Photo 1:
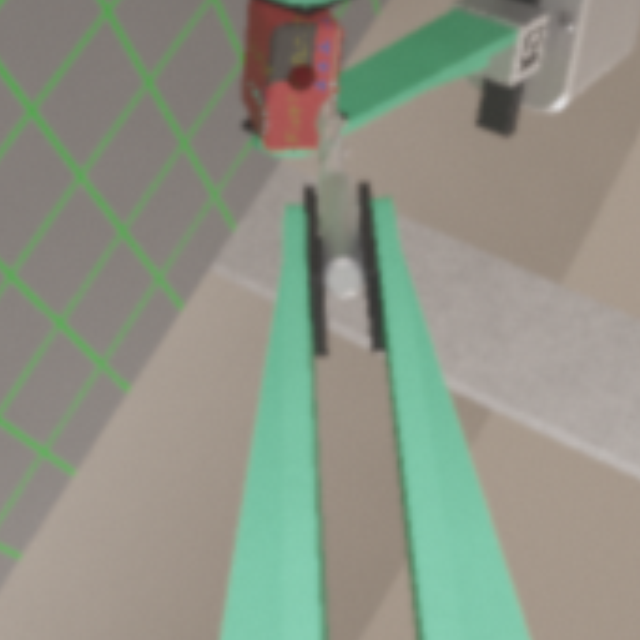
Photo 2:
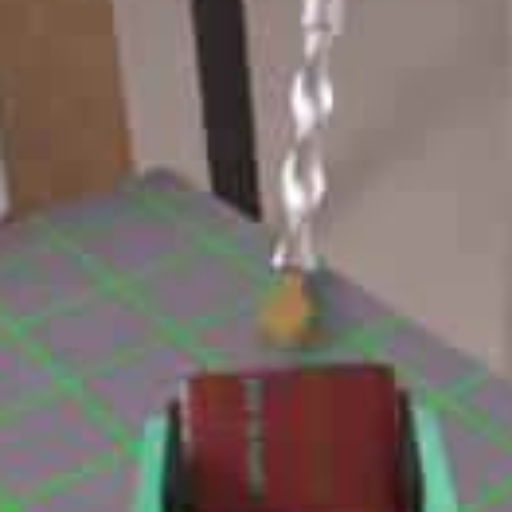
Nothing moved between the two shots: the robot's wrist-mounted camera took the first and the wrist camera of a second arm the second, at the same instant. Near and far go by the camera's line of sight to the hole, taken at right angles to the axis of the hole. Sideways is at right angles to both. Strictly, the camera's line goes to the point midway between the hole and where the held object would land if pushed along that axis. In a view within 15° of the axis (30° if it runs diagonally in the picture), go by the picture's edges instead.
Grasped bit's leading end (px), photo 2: (295, 269)
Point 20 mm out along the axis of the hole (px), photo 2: (300, 213)
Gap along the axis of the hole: 12 mm
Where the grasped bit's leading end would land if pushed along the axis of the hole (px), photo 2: (300, 368)
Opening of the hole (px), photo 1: (301, 77)
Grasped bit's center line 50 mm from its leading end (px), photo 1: (340, 230)
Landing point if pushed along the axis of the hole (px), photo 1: (312, 82)
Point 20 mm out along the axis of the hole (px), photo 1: (331, 128)
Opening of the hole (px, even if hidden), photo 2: (307, 369)
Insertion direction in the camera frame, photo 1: [-0.28, -0.50, 0.82]
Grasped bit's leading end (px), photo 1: (331, 112)
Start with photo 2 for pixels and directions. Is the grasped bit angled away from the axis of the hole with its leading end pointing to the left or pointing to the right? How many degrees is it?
Left, 7.9°
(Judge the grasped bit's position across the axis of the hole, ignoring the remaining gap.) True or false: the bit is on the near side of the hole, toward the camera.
True
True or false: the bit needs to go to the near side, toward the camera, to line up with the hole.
False
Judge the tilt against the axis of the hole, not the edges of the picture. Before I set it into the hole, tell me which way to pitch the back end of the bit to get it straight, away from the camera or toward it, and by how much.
Toward the camera by 15.5°
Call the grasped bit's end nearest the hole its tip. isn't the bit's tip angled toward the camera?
yes
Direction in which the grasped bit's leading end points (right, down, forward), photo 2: [-0.09, 0.93, -0.37]
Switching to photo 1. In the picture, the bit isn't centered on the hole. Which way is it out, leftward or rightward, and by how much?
Rightward, 1 mm
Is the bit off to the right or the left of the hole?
It's off to the right.
